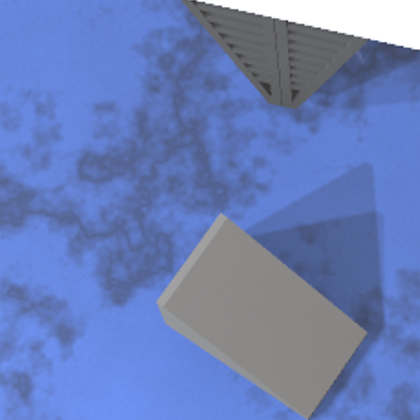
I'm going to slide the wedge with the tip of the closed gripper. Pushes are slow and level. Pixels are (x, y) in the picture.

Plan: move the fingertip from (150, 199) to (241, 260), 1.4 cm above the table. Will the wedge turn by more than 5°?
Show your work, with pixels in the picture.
In the picture, it goes mostly right.
The center of mass is at (246, 309). Projected to the push's height, it's at (245, 304).
The push's line passes above the center of mass.
Pushing right, above the center of mass, turns it clockwise.
Answer: Yes
